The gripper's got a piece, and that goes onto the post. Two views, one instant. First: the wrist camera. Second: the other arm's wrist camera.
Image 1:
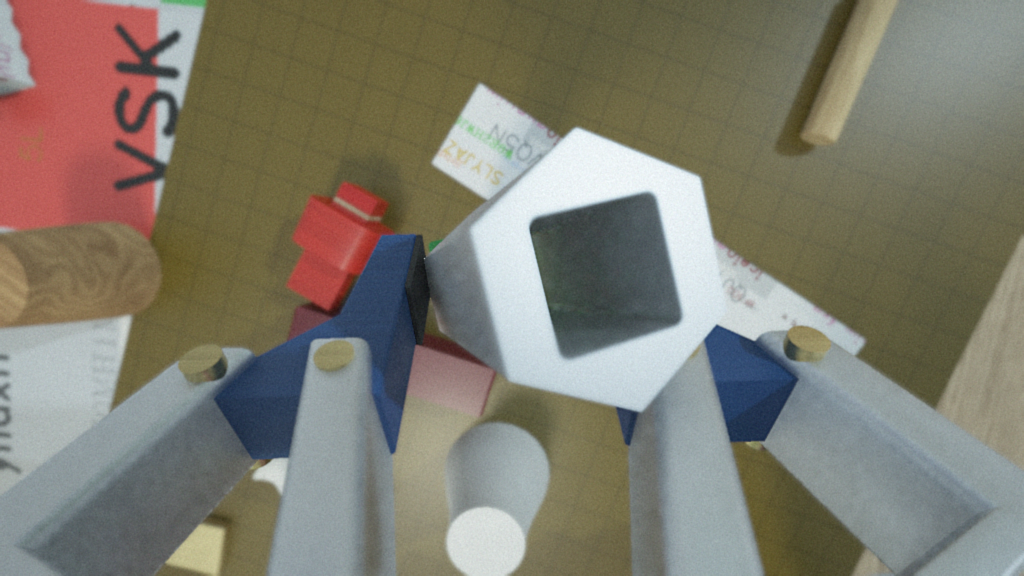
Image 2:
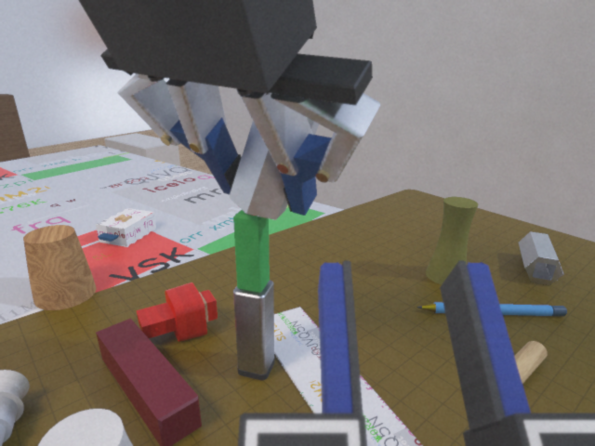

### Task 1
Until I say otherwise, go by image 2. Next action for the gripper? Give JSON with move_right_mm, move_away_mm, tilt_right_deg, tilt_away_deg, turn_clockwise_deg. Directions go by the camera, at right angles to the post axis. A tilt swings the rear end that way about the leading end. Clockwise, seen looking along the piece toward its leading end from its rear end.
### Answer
{"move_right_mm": -3.0, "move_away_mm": 4.9, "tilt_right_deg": -19, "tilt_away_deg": 5, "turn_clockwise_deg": 0}
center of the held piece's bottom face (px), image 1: x=488, y=280
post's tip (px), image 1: x=464, y=266
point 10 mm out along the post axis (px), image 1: x=456, y=271
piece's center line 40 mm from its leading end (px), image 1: x=572, y=275
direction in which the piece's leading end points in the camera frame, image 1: [-0.27, -0.01, 0.96]
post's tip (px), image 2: x=251, y=210
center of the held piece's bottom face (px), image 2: x=257, y=204
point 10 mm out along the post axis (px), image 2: x=250, y=190
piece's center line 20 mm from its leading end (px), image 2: x=272, y=163
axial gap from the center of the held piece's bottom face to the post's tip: 4.8 mm
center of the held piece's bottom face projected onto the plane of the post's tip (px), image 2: x=258, y=214
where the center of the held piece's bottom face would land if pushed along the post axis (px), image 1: x=491, y=277
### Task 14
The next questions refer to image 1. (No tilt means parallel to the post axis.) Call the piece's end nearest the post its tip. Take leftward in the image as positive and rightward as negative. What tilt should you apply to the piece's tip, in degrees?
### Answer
-18.3°
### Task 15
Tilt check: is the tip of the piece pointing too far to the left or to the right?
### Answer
left
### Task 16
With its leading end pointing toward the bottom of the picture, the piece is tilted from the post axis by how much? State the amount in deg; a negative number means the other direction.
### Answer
6.9
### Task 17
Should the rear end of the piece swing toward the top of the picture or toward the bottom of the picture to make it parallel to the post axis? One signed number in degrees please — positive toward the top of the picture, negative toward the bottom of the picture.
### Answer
-6.9
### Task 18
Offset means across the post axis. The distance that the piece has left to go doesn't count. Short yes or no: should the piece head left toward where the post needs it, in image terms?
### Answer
Yes
